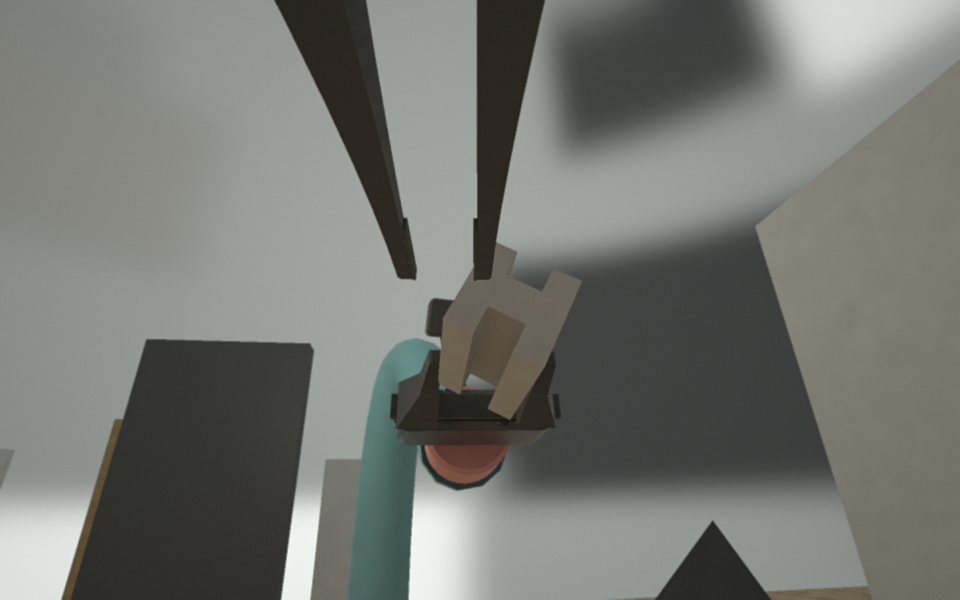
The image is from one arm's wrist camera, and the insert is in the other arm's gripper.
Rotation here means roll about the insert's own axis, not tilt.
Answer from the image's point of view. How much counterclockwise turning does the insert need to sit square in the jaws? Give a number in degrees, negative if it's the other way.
+27
